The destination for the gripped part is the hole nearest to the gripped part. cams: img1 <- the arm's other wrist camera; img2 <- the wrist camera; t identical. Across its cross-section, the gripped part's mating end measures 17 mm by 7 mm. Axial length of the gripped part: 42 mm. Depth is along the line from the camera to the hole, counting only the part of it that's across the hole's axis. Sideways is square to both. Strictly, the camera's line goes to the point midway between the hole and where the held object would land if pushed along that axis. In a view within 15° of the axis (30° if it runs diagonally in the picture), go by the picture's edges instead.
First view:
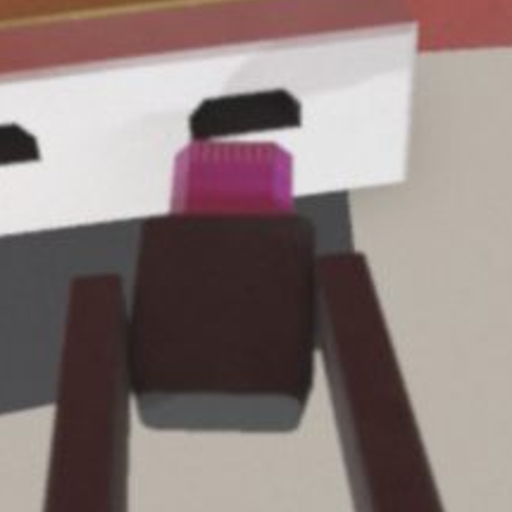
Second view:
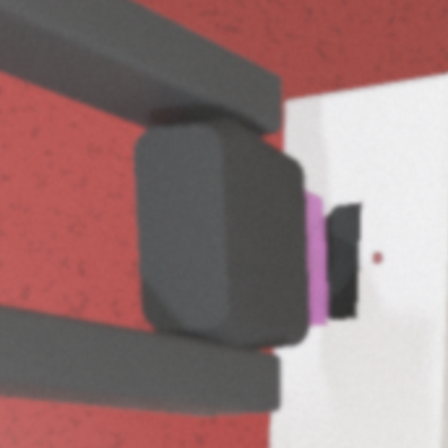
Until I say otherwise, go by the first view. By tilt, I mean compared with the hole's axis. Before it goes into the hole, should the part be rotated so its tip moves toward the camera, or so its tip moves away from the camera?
It should be rotated so its tip moves away from the camera.
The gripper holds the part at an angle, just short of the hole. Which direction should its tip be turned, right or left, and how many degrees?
Left, 14 degrees
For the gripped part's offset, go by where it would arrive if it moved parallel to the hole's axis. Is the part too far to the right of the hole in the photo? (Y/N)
N
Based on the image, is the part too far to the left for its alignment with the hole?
Yes
